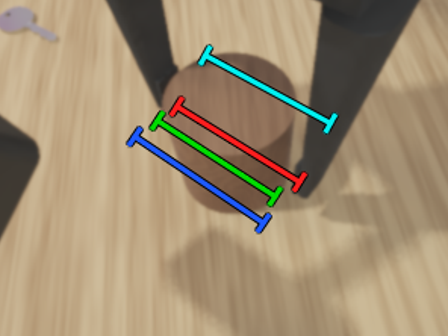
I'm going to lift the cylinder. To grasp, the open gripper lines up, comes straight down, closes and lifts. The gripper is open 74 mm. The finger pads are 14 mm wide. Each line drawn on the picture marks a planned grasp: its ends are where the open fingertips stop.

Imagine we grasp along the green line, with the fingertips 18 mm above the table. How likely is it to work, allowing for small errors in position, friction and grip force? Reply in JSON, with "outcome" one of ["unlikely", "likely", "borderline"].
{"outcome": "likely"}
